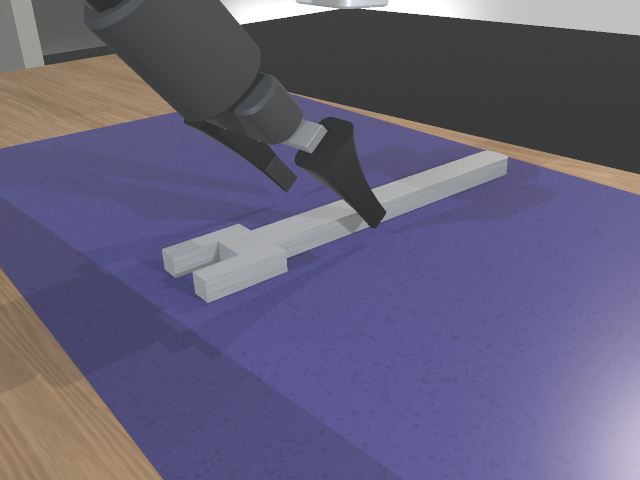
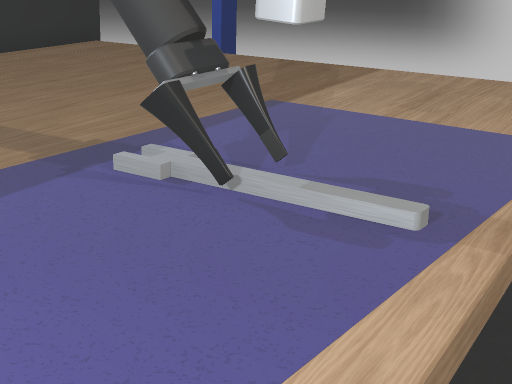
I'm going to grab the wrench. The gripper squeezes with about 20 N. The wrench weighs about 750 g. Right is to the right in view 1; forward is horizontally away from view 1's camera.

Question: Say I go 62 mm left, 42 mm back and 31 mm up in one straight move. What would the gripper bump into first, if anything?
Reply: Nothing
